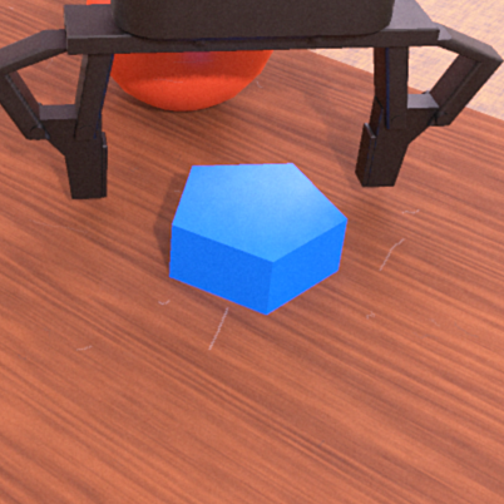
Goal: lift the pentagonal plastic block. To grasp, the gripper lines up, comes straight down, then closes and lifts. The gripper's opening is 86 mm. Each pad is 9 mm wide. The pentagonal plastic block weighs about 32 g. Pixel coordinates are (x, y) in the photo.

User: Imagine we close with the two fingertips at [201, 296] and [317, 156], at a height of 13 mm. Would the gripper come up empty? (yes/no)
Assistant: no
